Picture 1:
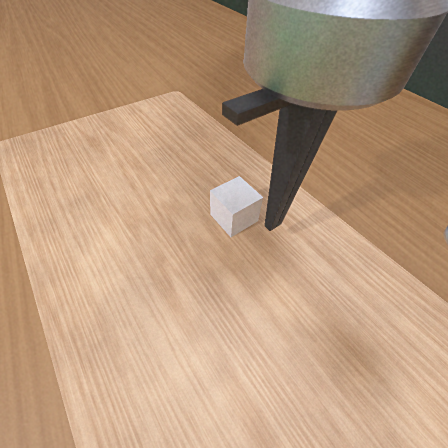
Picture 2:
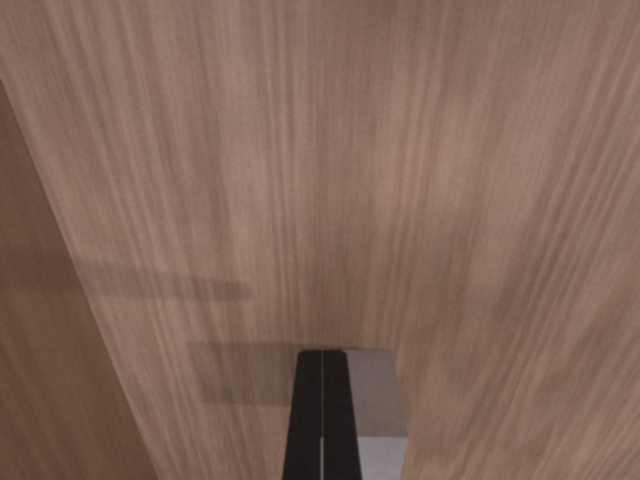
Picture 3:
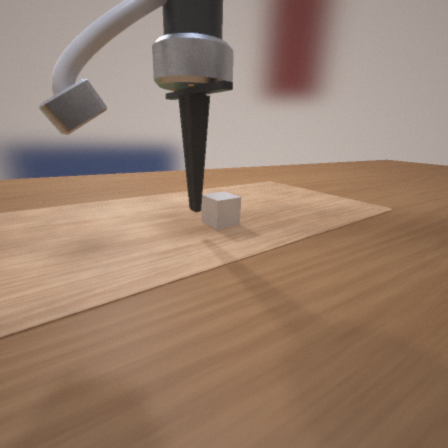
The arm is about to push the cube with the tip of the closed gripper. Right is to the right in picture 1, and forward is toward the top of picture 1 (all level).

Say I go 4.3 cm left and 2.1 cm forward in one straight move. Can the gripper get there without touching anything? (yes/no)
no
